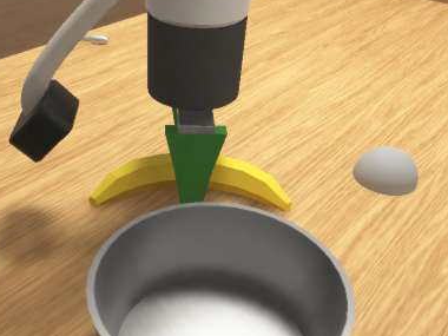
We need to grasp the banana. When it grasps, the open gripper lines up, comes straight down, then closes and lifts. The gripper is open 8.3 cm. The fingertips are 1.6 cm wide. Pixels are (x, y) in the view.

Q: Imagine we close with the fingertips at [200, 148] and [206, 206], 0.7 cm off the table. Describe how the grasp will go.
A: It's held firmly, and lifts cleanly.
